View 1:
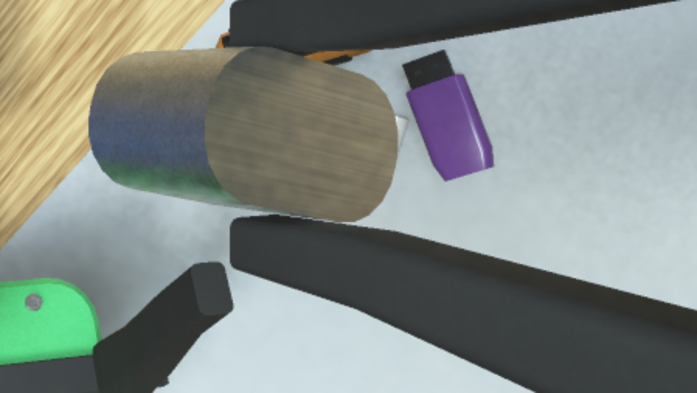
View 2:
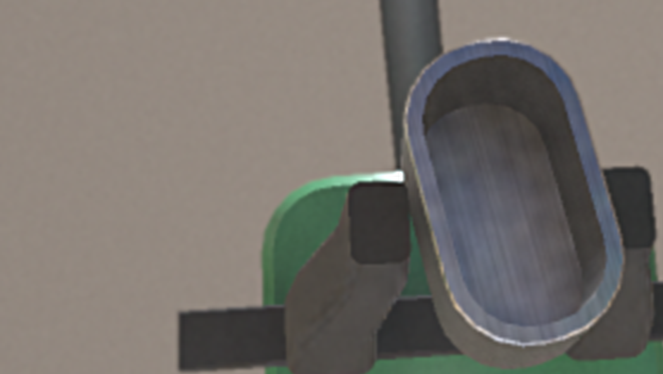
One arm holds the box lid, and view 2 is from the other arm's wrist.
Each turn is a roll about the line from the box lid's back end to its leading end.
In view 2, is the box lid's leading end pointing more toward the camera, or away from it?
Toward

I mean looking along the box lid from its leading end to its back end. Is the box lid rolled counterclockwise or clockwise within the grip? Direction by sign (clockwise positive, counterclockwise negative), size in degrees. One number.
-11

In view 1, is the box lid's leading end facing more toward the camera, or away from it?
Away

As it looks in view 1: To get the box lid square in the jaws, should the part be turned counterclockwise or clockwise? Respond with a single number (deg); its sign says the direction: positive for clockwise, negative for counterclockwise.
-11

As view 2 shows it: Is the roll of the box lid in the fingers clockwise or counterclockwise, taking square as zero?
Counterclockwise
